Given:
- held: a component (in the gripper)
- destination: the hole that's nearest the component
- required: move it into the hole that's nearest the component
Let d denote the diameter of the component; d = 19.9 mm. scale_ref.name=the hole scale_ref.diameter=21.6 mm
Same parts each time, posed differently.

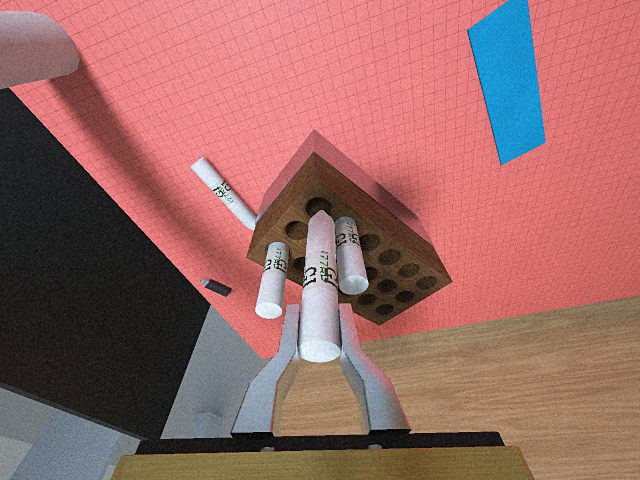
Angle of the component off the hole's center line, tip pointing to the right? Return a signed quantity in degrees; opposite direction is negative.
2

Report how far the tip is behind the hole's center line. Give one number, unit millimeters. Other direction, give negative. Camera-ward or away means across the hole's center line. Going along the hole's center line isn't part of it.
0.6

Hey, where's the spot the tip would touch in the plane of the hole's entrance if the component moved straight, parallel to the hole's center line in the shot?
(321, 210)

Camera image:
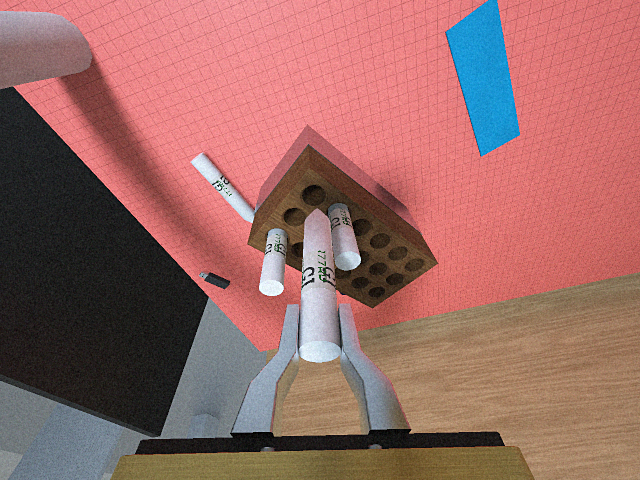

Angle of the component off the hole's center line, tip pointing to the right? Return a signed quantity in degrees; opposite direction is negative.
2

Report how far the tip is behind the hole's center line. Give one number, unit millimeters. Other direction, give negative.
-2.2

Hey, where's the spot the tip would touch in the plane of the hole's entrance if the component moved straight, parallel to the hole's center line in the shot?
(315, 194)

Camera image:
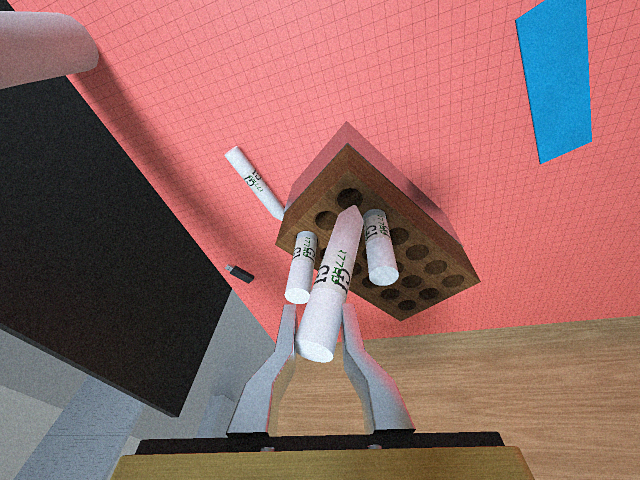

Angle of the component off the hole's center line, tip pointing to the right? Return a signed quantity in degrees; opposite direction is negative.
11

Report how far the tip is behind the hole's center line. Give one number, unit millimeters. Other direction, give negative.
-1.0

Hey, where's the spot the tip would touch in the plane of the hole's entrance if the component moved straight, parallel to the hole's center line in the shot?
(353, 199)
